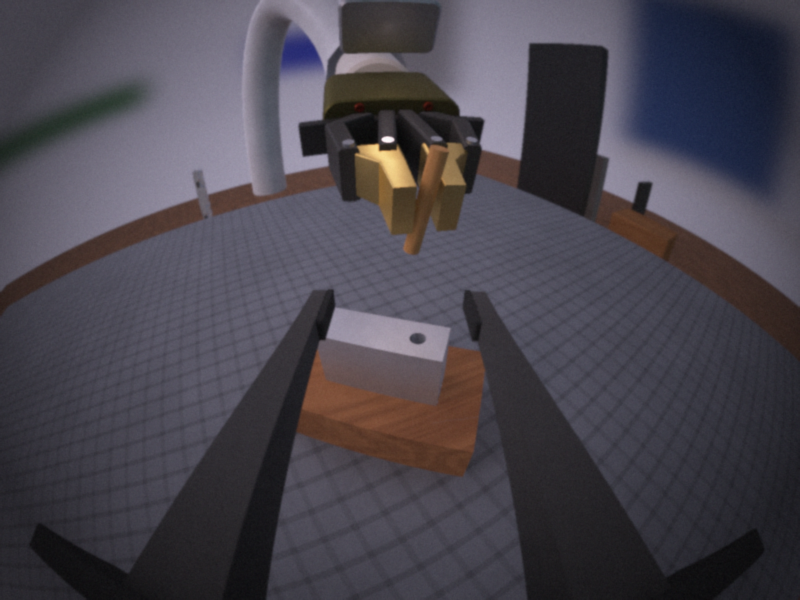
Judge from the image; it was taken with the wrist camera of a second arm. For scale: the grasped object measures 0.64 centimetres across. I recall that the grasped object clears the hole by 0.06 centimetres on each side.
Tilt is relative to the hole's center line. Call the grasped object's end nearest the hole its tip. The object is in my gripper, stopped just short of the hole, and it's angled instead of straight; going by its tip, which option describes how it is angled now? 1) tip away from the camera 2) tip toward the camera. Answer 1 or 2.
1
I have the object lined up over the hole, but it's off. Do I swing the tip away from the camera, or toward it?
Toward the camera.
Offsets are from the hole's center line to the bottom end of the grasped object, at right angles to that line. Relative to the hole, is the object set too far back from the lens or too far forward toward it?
Too far back from the lens, 7.9 mm.
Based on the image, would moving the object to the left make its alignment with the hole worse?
Yes
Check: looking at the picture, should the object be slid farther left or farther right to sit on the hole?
Farther right
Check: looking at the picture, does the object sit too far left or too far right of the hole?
Too far left
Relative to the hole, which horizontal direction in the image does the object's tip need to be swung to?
Right
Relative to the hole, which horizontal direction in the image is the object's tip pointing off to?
Left
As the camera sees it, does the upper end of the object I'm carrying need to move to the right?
No
